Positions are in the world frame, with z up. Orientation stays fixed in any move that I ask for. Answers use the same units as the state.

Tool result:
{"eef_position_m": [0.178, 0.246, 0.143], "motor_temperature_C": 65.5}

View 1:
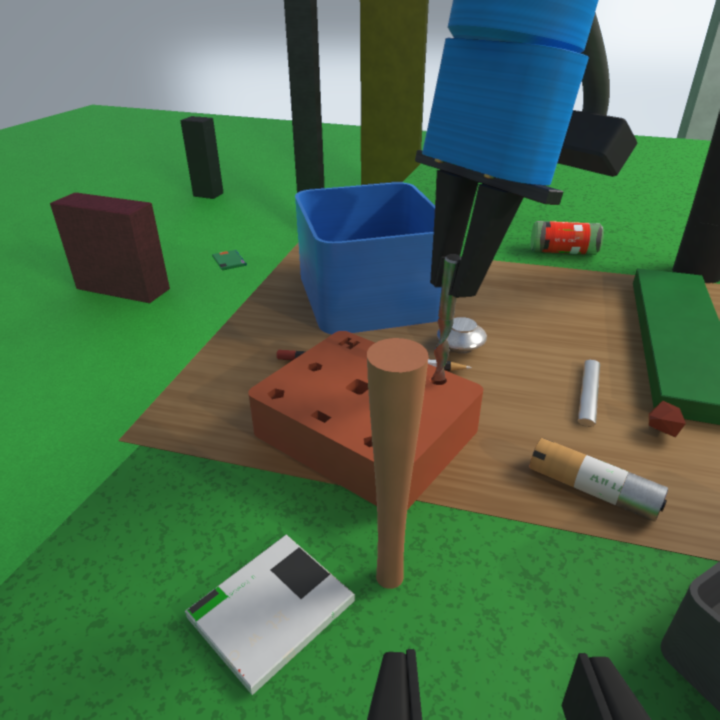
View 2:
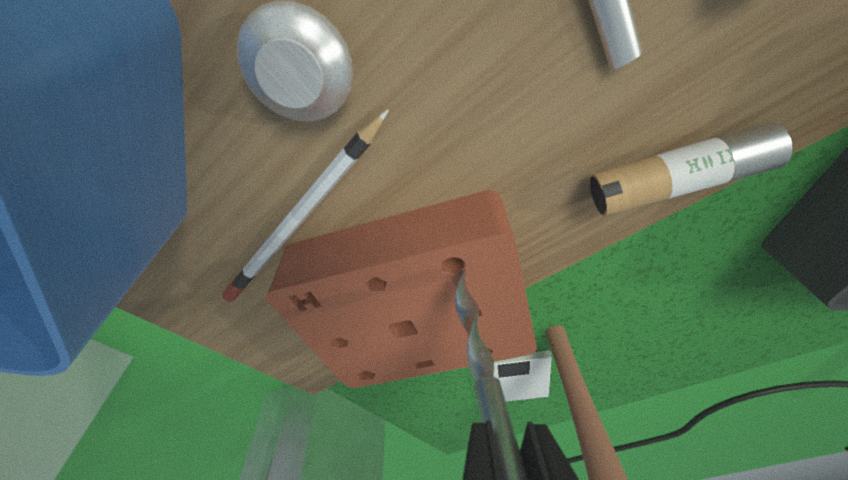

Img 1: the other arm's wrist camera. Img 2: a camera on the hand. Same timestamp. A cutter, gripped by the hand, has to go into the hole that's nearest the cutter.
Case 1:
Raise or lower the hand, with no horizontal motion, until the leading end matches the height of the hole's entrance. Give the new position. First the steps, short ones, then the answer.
Now at [0.178, 0.246, 0.143]
Move by [0.000, 0.000, -0.003]
x: 0.178 + 0.000 = 0.178
y: 0.246 + 0.000 = 0.246
z: 0.143 - 0.003 = 0.140
So: [0.178, 0.246, 0.140]
